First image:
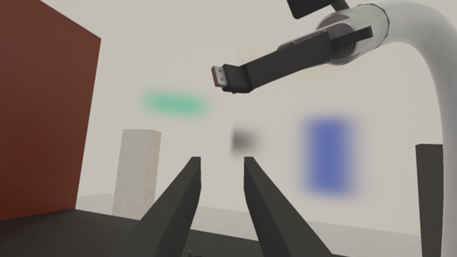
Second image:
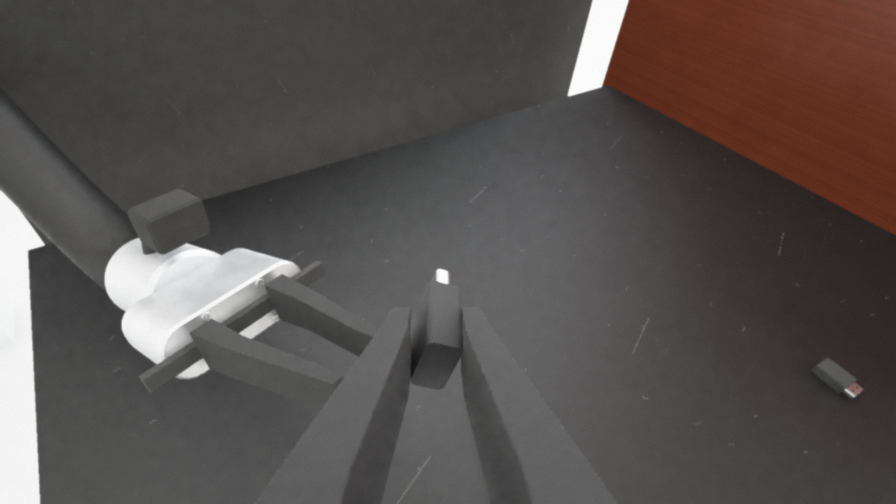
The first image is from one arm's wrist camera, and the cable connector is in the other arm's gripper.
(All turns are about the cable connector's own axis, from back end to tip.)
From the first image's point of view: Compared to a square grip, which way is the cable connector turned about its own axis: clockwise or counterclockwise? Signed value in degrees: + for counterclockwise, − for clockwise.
19
